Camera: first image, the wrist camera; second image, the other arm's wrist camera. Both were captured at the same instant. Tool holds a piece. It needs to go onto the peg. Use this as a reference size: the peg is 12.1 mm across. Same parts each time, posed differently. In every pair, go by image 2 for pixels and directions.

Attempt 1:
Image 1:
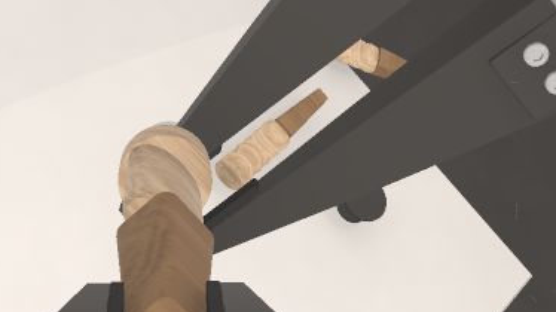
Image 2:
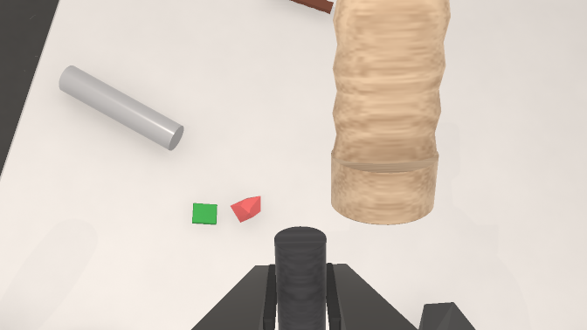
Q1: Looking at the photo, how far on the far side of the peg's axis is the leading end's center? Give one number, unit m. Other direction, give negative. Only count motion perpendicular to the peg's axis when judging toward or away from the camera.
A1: -0.011
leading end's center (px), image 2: (381, 202)

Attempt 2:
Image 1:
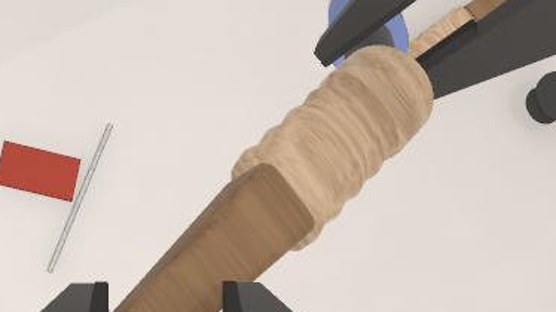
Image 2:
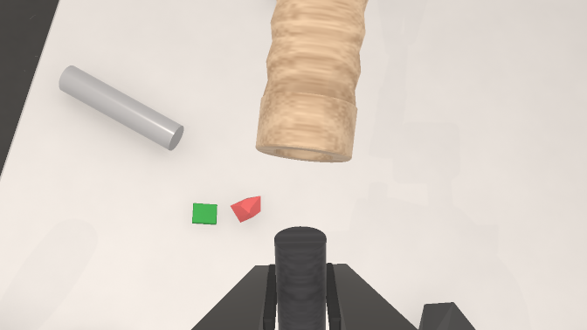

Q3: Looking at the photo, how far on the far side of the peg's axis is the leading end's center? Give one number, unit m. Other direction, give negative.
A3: -0.003
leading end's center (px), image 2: (303, 154)

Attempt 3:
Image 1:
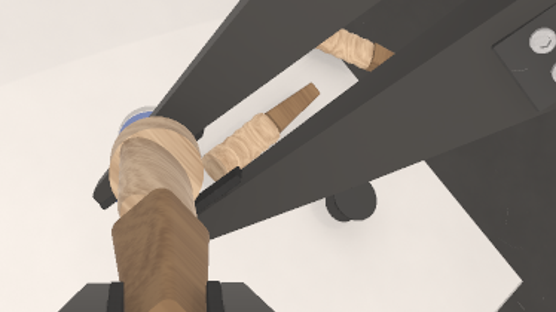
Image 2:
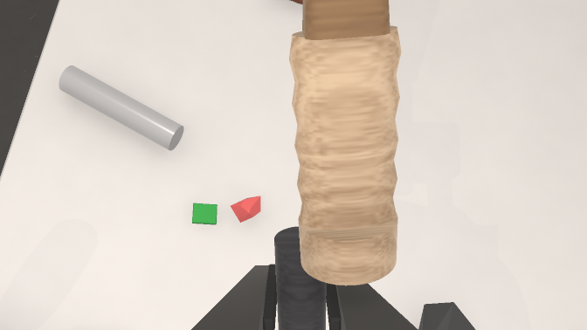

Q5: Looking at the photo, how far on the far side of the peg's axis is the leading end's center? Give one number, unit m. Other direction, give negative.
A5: -0.011
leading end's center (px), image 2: (348, 260)

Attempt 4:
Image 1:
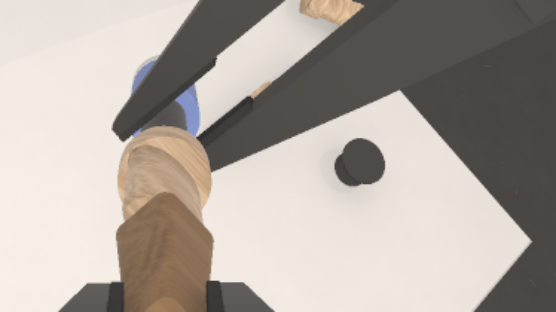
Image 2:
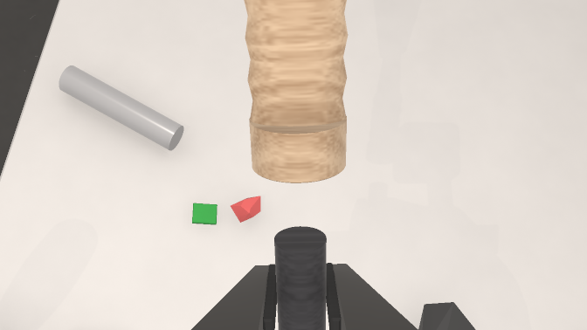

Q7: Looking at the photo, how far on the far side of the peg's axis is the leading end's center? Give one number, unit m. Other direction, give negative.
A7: 0.000
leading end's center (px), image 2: (298, 165)

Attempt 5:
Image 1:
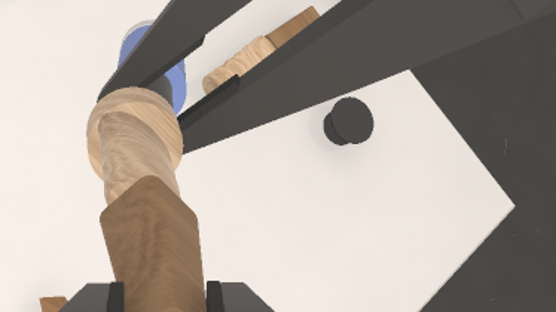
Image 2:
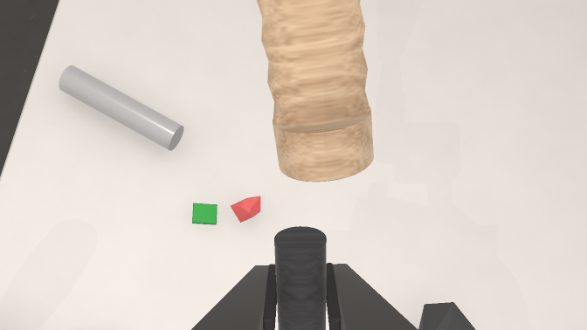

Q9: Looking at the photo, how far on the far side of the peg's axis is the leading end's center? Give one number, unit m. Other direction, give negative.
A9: -0.001
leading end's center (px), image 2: (326, 161)

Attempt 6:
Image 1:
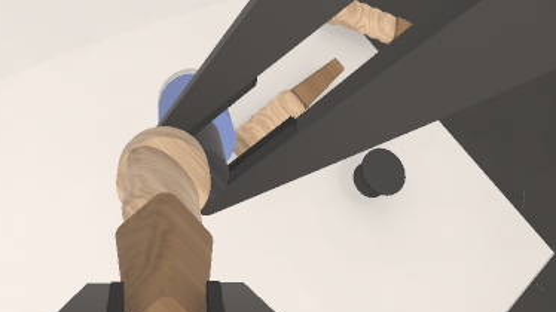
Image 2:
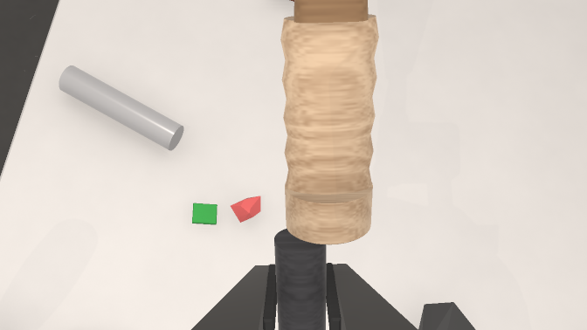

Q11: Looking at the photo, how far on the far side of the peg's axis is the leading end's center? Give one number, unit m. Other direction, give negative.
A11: +0.006
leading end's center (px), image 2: (328, 224)
